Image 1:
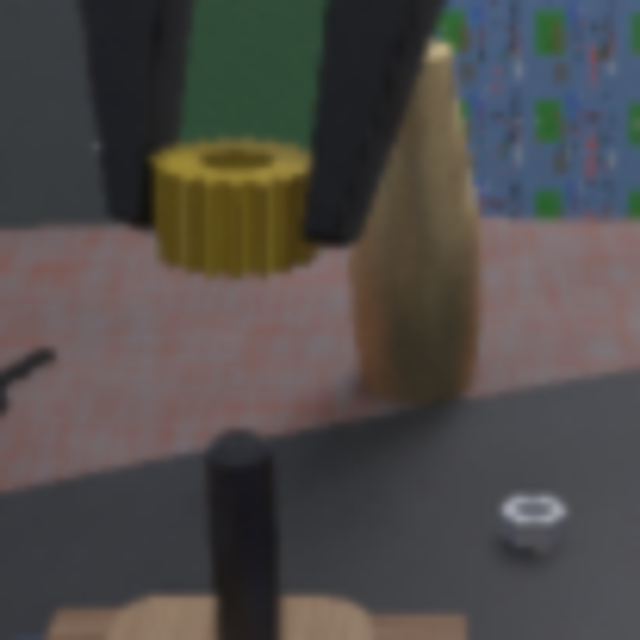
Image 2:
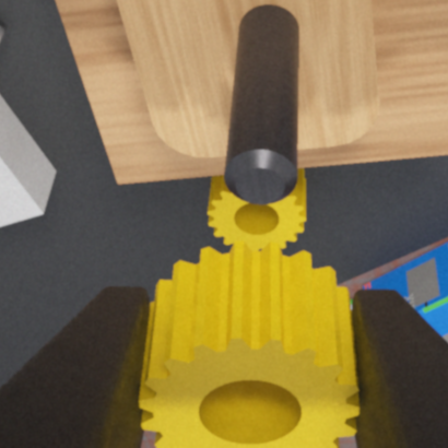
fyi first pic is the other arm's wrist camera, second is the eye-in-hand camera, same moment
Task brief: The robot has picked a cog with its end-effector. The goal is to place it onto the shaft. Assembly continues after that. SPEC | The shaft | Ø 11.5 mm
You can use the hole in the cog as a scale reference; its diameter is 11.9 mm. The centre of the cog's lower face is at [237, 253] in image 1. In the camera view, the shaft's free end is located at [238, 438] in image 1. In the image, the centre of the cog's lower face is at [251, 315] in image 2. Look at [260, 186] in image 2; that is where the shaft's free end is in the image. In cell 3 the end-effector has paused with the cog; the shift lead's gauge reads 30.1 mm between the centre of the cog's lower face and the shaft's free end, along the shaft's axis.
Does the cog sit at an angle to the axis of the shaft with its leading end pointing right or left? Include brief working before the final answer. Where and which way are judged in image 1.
Leading end at [237, 253]
10 mm back along its center line: [236, 193]
If it were straight, that would be at [233, 193]
The difference has a component of 3.2 px right
At about 6.48 px/mm, that's 3.2 / 6.48 = 0.5 mm
Its back end leans asin(0.5 / 10) = 3° that way, so its leading end points left
Answer: left

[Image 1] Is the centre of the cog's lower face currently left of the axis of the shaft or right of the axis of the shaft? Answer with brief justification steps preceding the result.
Leading end at [237, 253], shaft at [238, 438]
Gap along the axis ≈ 30.1 mm
Pushed straight on, it lands at [246, 425]
Its miss has a component of 9.6 px right
Scale that way ≈ 6.18 px/mm
Offset = 9.6 / 6.18 = 1.6 mm
Answer: right

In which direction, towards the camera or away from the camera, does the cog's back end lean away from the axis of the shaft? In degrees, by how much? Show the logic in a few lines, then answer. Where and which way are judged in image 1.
If it were straight, the cog would be seen about 70° from end-on
It's seen about 72° from end-on
Its back end leans 72 - 70 = 2° away from the camera, so its leading end points towards the camera
Answer: away, 2 deg

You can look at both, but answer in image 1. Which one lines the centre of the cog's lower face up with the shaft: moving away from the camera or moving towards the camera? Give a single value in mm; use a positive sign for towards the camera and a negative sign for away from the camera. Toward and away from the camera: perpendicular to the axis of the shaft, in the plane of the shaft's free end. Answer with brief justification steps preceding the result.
Image 1: leading end at [237, 253], shaft at [238, 438]
Image 2: leading end at [251, 315], shaft at [260, 186]
Let g be the gap along the axis, d the offset away from image 1's camera, and s the offset to the right in image 1
s ≈ 1.5 mm
In image 1 it looks 29.3 mm out along the axis: 0.9 g + 0.43 d = 29.3
In image 2 it looks 16.5 mm out along the axis: 0.67 g - 0.7 d - 0.24 s = 16.5
Solving: g = 30.2 mm, d = 4.9 mm
Answer: +4.9
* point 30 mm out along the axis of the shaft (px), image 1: [227, 265]
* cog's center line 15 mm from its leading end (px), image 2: [250, 410]
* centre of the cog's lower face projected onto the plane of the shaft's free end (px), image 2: [260, 161]

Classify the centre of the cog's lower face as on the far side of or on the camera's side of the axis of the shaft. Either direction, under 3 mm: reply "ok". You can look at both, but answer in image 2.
camera's side
